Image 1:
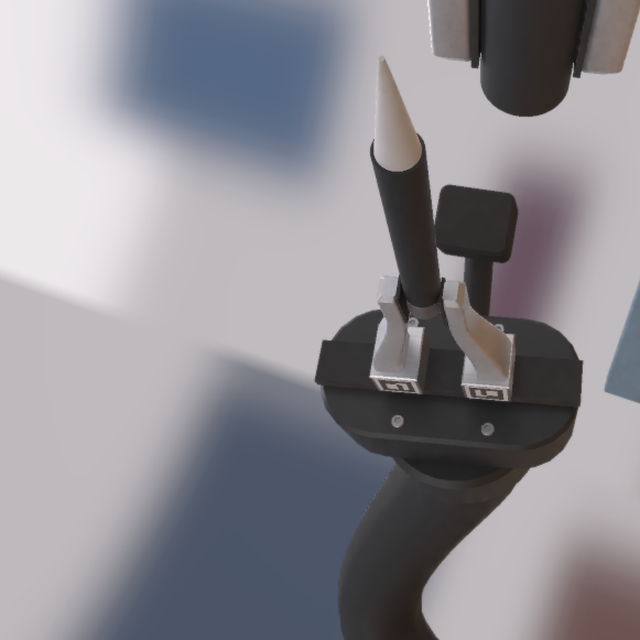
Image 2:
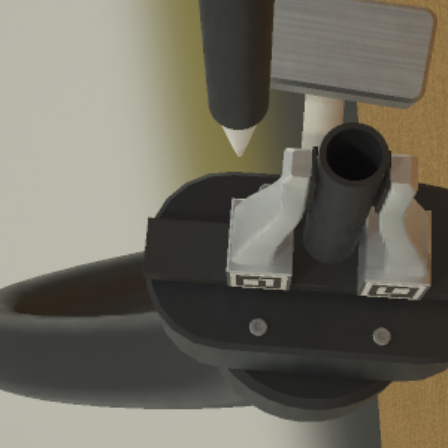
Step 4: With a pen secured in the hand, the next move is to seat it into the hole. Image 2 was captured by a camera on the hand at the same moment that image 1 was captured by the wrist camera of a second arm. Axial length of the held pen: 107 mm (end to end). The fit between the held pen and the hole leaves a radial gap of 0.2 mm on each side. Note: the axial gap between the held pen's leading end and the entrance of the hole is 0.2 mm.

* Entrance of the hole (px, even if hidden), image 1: [524, 79]
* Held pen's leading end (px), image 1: [381, 58]
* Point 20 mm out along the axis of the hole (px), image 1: [517, 151]
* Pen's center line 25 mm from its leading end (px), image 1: [397, 148]
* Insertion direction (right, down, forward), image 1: [0.01, -0.33, -0.95]
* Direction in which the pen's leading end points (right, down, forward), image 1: [0.01, -0.33, -0.95]
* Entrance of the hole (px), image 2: [354, 154]
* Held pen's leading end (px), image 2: [239, 154]
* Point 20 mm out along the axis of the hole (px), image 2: [365, 114]
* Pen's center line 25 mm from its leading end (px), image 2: [238, 103]
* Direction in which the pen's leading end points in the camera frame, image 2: [0.07, 0.29, 0.95]
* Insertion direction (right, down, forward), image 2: [0.07, 0.29, 0.95]
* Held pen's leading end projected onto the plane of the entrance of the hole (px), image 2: [239, 154]
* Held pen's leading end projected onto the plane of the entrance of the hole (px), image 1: [381, 57]

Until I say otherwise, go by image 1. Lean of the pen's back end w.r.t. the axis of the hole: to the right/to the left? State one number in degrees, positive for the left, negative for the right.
0
